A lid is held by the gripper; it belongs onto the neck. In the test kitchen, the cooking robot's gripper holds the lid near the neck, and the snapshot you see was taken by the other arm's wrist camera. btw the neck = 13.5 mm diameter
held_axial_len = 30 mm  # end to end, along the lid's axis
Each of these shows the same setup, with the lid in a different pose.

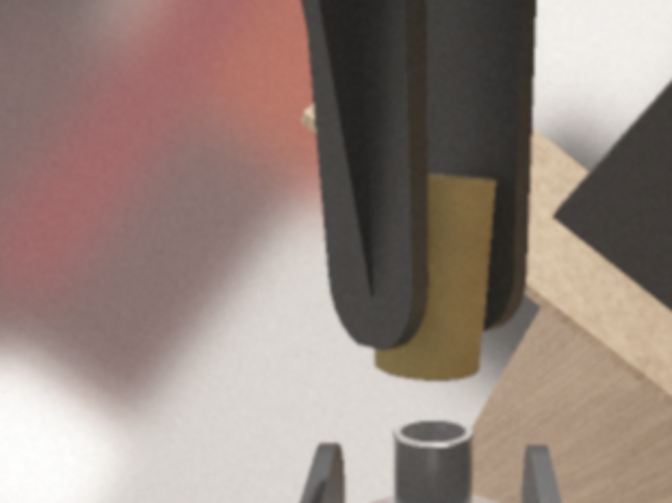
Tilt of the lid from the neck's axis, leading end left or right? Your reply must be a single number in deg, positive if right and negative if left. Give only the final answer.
-3
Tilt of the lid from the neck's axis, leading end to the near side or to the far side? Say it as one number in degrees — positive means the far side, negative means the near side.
0
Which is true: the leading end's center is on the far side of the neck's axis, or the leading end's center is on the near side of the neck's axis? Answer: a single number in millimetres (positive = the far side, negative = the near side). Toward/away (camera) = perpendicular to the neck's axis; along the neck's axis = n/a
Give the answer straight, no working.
1.3

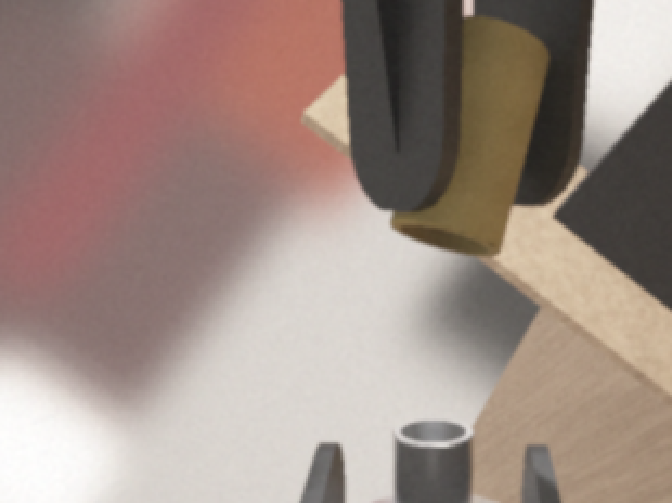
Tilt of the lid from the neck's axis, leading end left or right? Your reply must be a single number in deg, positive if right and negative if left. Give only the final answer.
-14
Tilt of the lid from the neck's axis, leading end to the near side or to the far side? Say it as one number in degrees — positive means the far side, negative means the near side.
-17
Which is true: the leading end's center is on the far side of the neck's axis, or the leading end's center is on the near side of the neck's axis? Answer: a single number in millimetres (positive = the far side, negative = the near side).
-1.9

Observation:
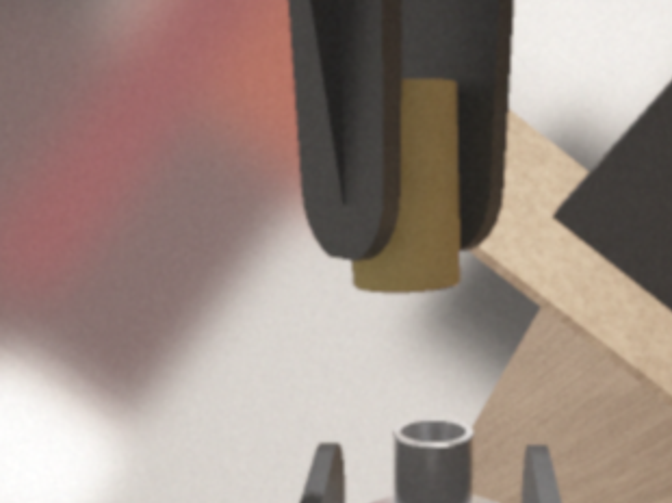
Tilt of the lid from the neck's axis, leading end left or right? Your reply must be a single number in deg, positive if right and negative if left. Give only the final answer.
2
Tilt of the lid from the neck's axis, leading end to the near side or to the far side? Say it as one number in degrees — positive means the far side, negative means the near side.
1
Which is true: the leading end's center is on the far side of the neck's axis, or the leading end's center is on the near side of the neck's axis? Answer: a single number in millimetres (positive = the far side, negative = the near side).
4.2

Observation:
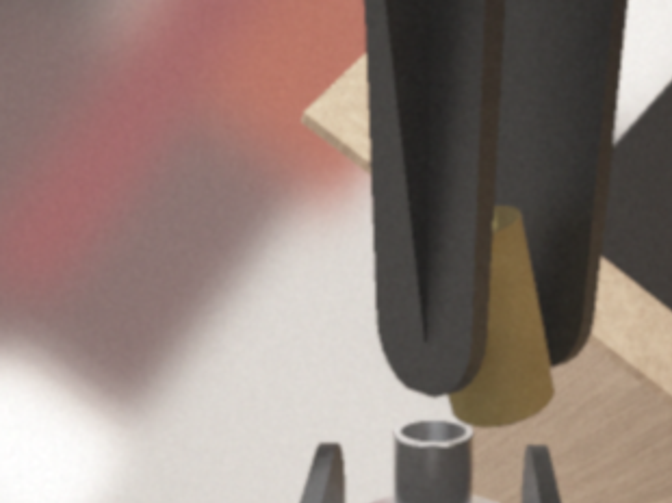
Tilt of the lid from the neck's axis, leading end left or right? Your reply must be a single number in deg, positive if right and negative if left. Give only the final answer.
14
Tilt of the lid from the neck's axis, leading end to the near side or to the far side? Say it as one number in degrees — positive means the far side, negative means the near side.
11
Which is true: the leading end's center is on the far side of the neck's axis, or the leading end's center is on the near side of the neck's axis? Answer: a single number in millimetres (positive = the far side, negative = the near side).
1.2

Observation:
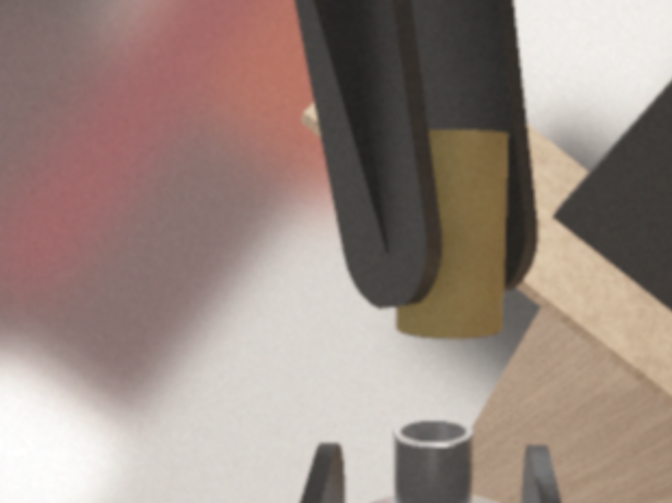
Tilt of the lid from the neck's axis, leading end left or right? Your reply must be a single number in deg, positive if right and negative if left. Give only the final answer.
0
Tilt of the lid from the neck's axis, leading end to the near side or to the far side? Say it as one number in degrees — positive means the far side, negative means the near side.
-2
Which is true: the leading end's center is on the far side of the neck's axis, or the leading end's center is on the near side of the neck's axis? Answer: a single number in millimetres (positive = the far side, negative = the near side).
2.1

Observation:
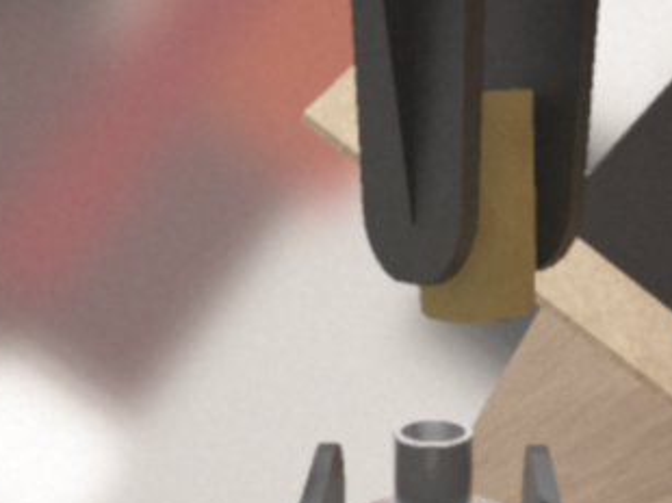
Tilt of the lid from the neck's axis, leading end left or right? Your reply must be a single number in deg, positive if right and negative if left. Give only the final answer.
4
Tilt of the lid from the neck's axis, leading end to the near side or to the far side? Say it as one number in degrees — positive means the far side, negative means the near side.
3
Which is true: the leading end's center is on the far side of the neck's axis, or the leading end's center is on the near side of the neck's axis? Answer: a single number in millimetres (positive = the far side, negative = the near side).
-5.5

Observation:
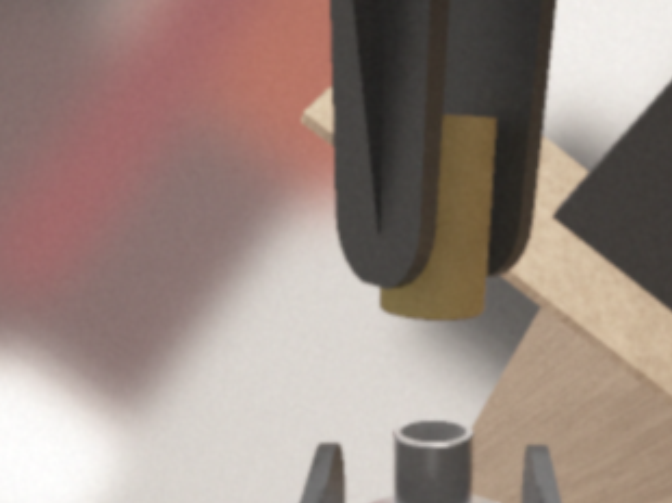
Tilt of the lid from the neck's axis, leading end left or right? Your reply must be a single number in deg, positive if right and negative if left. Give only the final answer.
-2
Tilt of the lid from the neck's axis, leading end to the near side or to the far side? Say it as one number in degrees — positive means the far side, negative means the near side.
2
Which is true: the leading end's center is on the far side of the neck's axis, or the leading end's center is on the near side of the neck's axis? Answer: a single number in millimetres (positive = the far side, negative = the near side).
5.6

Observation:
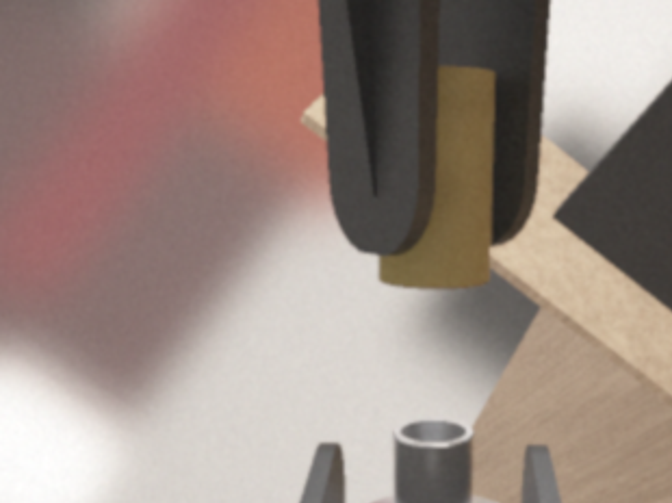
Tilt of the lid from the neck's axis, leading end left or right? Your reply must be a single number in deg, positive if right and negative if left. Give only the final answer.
0
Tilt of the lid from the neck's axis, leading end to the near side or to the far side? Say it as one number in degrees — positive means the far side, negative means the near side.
0
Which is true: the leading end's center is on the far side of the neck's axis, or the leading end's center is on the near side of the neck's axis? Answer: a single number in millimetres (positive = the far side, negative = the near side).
0.0
